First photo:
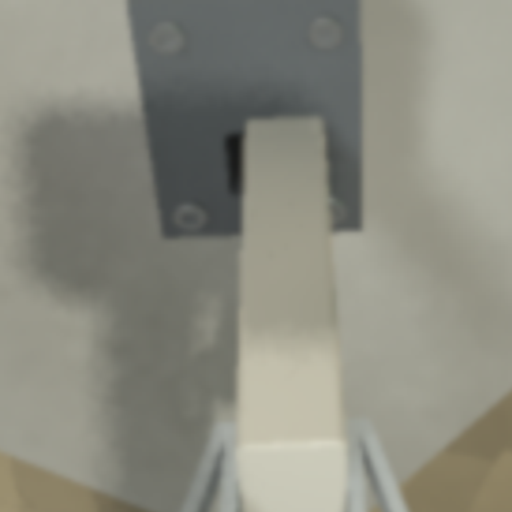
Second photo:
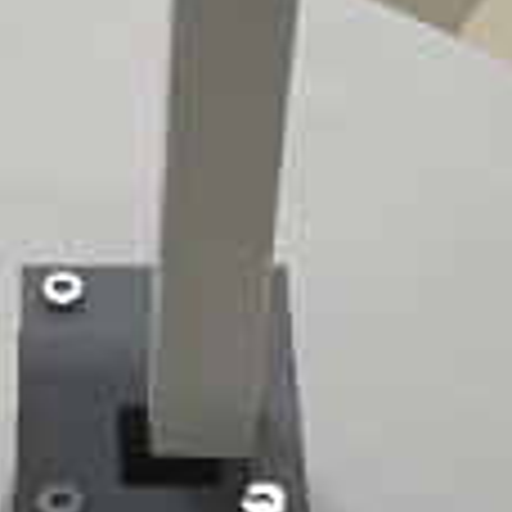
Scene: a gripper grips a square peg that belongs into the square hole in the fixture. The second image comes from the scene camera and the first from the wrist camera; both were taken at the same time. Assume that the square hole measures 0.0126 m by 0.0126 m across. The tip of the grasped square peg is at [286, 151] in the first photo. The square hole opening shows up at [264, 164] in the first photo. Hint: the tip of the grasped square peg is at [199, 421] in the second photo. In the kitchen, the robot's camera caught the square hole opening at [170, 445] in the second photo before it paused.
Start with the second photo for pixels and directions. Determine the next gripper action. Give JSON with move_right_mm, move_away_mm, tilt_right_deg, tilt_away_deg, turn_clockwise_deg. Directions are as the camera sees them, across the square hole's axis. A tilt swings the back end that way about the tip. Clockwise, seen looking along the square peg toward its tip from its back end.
{"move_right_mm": -3.4, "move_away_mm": -3.3, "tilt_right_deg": 0, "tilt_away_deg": -6, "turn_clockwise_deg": 0}
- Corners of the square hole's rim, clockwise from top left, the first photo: [223, 133], [301, 130], [304, 193], [229, 196]
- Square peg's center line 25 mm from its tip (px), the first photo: [288, 235]
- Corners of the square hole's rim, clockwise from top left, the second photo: [117, 404], [219, 404], [224, 487], [118, 487]
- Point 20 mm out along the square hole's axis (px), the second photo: [175, 334]
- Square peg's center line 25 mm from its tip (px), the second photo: [211, 263]
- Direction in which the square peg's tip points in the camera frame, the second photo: [-0.01, 0.75, 0.67]
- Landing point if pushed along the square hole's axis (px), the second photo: [199, 425]
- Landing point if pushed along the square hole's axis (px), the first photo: [286, 148]

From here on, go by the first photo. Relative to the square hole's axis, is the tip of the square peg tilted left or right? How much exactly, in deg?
0.6° left
